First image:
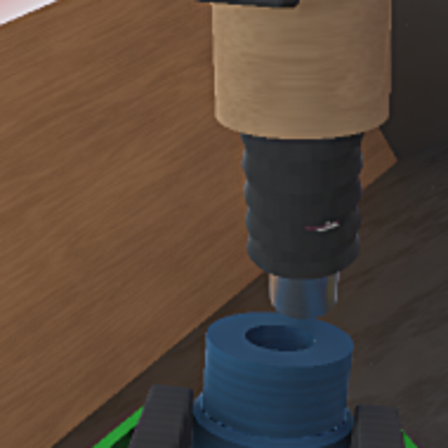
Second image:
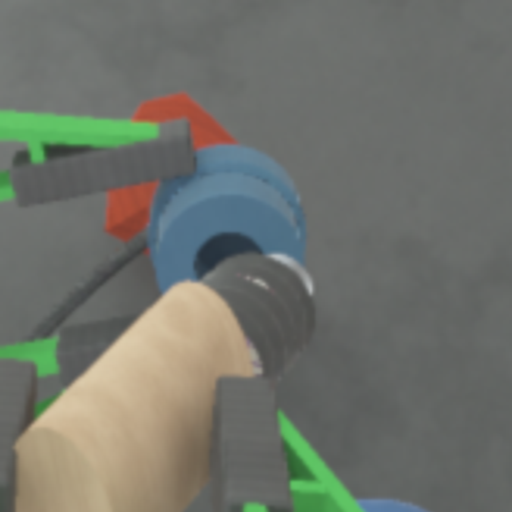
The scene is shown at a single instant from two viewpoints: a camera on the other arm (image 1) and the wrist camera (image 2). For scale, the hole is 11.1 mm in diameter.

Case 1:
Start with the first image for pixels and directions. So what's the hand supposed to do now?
Tilt the held component's rear end 5° right and 21° away from the camera, pivoting on its tip. Shift the held component 3 mm left and 7 mm towards the camera. Then guide it straight in.
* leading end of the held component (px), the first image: [303, 298]
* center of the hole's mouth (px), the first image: [280, 337]
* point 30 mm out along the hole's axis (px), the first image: [297, 147]
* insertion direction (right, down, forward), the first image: [-0.08, 0.93, 0.35]
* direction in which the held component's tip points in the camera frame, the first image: [0.04, 0.76, 0.65]
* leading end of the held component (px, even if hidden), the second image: [279, 287]
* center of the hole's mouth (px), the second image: [229, 265]
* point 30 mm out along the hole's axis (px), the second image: [236, 345]
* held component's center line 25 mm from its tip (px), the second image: [224, 346]
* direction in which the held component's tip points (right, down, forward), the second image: [0.41, -0.32, 0.85]
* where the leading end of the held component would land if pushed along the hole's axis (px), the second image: [277, 276]
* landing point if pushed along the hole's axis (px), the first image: [301, 324]

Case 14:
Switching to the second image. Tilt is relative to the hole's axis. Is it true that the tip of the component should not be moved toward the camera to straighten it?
No

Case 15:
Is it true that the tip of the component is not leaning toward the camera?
Yes
